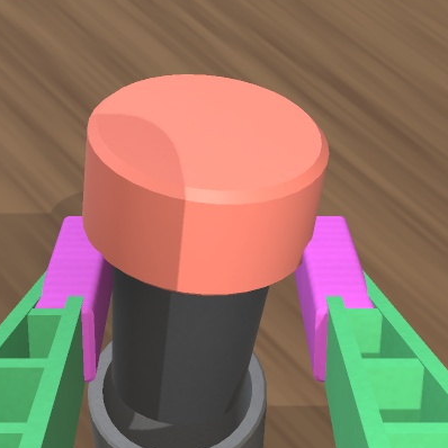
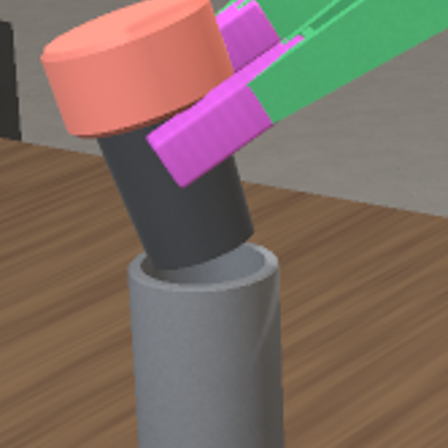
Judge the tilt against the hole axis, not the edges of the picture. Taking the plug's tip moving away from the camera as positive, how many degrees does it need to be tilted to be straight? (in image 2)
3°
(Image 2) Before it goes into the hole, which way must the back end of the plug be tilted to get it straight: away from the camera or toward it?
The back end must be tilted 3° toward the camera.
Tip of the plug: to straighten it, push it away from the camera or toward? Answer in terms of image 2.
Away
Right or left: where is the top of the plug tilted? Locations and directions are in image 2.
left
